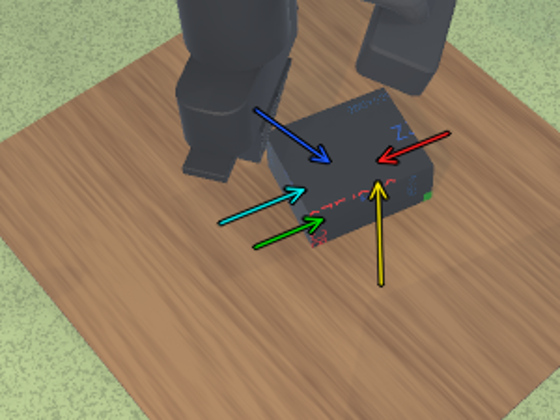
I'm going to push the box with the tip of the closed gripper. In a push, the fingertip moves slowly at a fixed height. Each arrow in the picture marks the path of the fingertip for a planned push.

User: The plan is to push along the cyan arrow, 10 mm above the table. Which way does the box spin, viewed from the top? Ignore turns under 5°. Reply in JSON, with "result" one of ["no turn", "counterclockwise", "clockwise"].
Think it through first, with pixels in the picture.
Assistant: The push goes from (220, 223) to (303, 189).
In the picture, it goes mostly right.
The center of mass is at (348, 165). Projected to the push's height, it's at (349, 172).
The push's line passes through the center of mass.
Pushing right, through the center of mass, slides it with almost no turn.
Answer: {"result": "no turn"}
